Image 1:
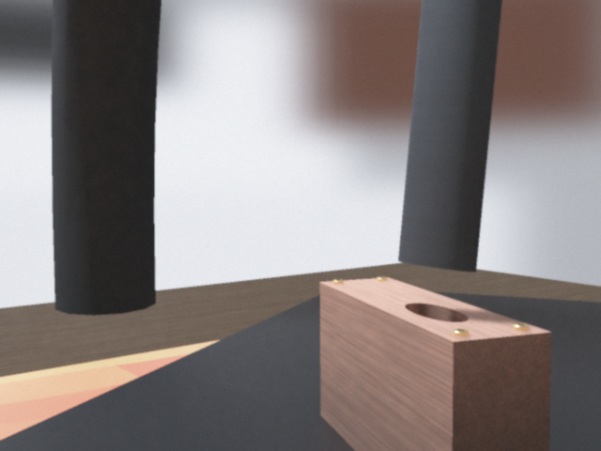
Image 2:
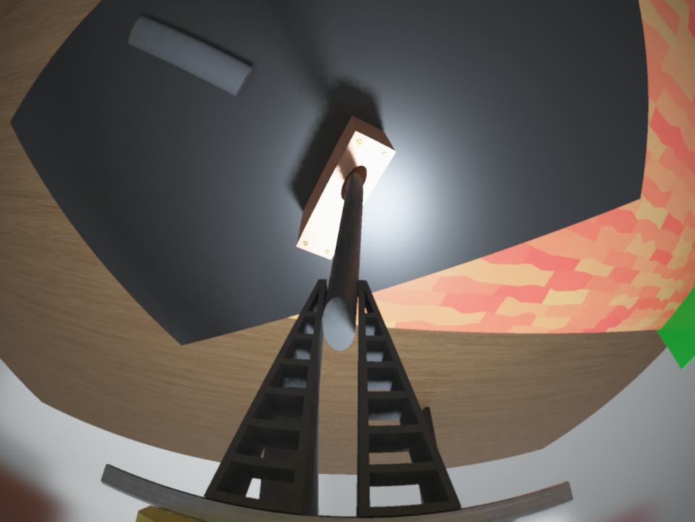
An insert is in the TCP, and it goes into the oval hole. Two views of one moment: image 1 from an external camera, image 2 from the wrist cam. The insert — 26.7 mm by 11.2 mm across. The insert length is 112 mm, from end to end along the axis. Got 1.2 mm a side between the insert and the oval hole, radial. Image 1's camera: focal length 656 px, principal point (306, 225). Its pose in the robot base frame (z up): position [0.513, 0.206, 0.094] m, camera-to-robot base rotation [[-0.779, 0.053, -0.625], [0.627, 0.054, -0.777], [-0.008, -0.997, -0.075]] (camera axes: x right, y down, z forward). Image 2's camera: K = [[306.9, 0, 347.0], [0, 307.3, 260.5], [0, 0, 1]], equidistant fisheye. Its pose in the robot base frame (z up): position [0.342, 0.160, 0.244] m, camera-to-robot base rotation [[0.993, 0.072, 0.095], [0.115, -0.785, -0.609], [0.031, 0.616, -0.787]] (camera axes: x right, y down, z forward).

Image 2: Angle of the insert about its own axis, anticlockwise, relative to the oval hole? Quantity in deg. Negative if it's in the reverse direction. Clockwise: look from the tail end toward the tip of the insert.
26
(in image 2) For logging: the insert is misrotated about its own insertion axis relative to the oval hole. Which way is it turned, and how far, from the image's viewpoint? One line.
counterclockwise 26 degrees
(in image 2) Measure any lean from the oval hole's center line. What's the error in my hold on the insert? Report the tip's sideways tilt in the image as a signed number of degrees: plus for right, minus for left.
5°
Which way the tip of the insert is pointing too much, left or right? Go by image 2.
It points too much to the right.
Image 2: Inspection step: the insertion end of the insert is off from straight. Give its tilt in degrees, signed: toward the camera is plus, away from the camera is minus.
-3°
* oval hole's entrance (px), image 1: (435, 311)
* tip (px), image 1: (435, 266)
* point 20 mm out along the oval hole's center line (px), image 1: (435, 245)
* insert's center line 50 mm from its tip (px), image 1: (451, 98)
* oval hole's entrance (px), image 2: (353, 183)
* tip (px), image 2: (354, 192)
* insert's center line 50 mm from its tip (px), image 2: (350, 232)
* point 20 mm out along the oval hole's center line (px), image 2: (355, 196)
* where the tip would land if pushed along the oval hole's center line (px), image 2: (353, 183)
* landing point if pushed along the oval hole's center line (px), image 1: (435, 311)
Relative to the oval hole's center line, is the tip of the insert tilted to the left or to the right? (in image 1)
left
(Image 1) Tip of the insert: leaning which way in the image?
Left
